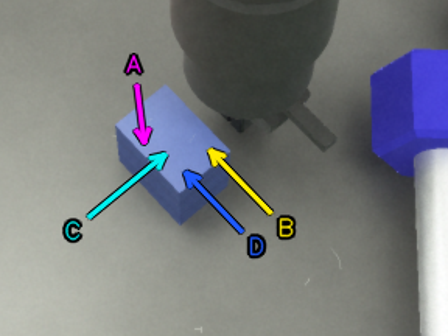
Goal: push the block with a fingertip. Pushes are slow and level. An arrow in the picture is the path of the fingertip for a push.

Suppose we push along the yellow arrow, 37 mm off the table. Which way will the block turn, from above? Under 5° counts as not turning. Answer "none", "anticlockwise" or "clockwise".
anticlockwise
